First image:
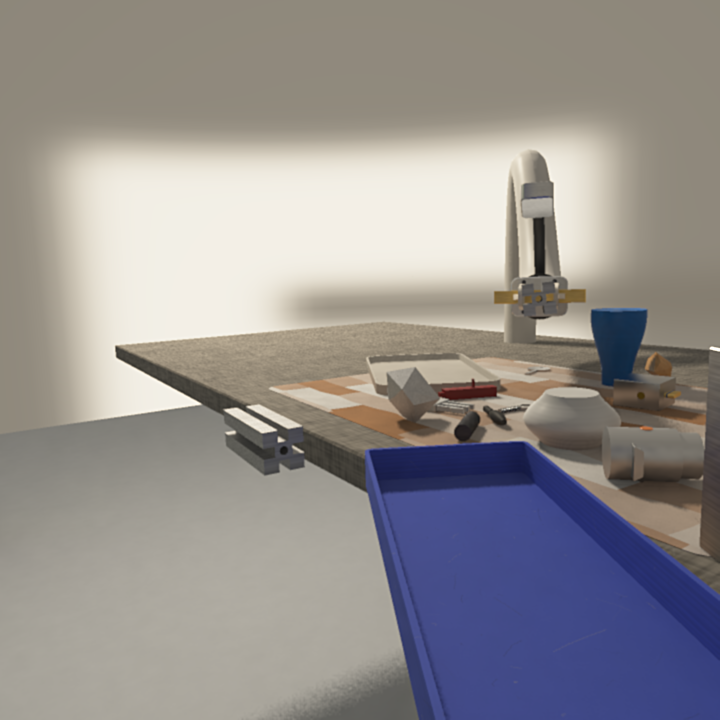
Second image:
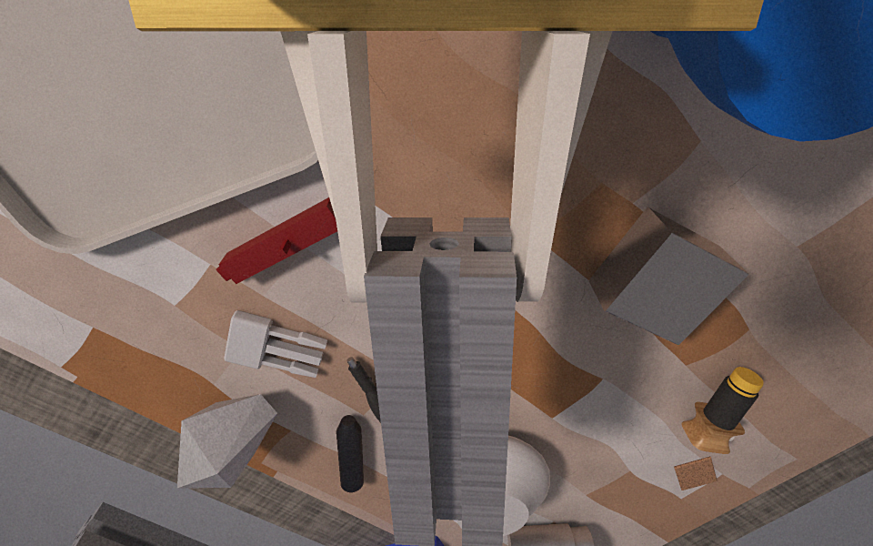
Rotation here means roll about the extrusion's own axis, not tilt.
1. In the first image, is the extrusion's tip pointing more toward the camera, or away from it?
Toward
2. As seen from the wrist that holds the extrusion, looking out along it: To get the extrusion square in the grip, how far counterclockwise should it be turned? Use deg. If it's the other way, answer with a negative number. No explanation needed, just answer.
5
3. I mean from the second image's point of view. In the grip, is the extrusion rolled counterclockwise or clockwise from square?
Clockwise
